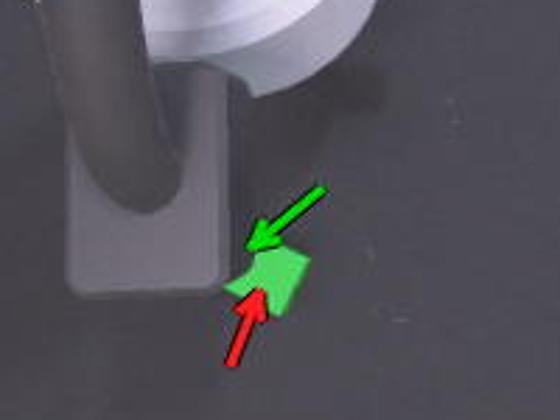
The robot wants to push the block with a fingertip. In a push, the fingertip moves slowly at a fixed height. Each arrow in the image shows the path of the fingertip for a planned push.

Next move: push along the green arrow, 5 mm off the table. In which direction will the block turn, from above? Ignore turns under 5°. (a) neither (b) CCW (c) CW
b
